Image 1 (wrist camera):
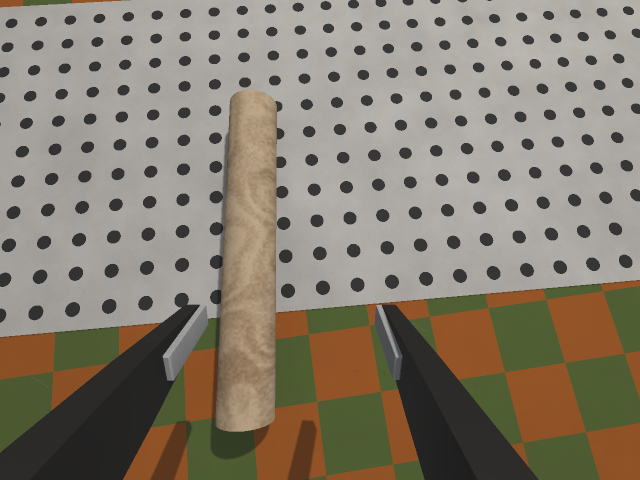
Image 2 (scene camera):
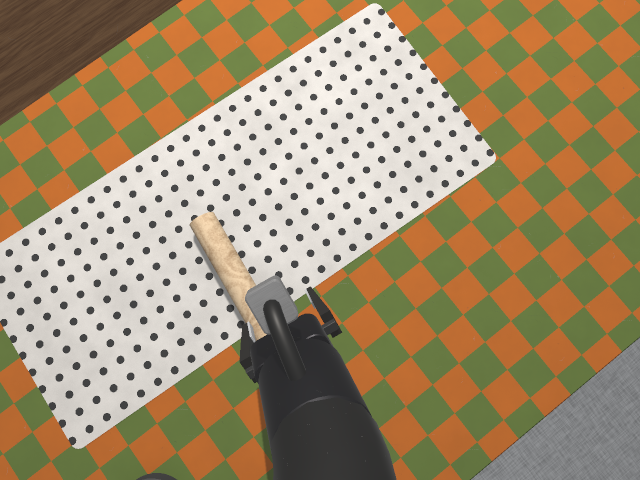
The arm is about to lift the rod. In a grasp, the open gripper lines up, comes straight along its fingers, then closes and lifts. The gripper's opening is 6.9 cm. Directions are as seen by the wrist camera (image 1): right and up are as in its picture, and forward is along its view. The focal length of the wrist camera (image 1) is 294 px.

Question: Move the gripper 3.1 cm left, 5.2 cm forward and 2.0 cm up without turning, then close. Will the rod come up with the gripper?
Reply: No.

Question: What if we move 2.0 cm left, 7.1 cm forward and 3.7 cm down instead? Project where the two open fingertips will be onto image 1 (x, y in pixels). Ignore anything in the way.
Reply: (218, 343) and (324, 343)

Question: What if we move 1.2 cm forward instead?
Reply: (217, 307) and (370, 307)
